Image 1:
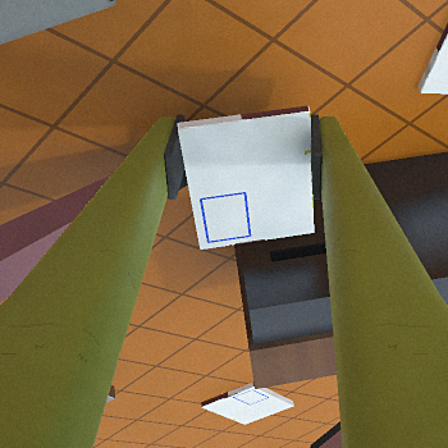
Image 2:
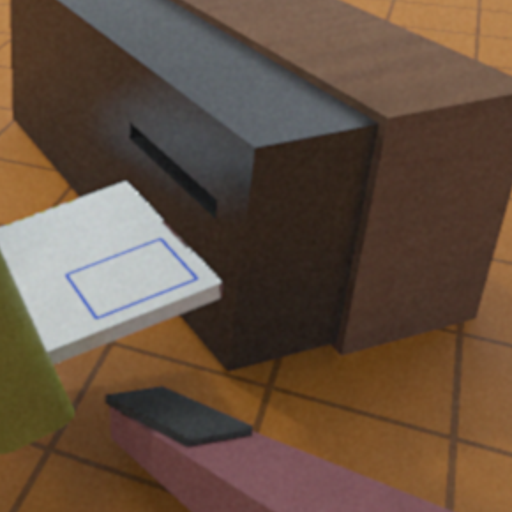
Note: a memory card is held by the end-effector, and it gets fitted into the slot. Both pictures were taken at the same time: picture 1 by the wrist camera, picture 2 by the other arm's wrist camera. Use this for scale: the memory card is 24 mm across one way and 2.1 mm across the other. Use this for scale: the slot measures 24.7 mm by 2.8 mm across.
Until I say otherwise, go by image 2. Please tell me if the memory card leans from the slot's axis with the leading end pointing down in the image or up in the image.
Up
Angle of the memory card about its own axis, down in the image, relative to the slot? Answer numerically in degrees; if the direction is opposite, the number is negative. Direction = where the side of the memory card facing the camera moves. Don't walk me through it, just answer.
0.3
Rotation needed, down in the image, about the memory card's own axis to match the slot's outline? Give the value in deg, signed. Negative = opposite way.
-0.3
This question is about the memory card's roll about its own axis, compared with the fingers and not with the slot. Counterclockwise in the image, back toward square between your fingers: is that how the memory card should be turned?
No
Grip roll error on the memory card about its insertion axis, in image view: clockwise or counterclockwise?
counterclockwise
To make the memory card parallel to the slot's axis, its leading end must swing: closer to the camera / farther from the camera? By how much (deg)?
6.1° farther
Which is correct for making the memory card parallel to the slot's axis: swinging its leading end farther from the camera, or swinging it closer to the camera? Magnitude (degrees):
6.1° farther
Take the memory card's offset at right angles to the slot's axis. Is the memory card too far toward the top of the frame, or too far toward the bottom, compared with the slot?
Too far toward the bottom
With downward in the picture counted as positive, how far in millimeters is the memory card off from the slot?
+8.5 mm
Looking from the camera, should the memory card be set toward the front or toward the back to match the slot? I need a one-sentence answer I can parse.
It should be set toward the back.
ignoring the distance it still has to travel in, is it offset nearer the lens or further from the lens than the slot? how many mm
nearer the lens, 12.1 mm
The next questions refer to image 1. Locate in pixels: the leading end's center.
(257,238)
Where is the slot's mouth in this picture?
(325,247)
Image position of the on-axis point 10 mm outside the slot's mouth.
(326,222)
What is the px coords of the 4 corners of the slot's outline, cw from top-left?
(269,251), (378,233), (381,244), (271,262)
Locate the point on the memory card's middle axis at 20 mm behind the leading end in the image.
(249,166)
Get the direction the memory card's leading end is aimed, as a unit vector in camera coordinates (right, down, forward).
[0.05, 0.77, 0.63]
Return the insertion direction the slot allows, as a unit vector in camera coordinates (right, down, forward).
[0.02, 0.65, 0.76]
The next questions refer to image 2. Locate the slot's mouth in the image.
(169,166)
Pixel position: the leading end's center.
(171,233)
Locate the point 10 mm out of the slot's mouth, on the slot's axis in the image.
(102,179)
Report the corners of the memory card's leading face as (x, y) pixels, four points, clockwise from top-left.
(127,181), (222,281), (224,296), (129,194)
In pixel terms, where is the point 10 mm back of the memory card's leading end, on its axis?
(96,262)
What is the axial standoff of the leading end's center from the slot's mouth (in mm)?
7.7
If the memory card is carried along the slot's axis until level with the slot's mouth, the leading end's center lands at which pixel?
(226,221)
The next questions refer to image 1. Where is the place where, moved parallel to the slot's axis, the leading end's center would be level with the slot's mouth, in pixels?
(259,257)
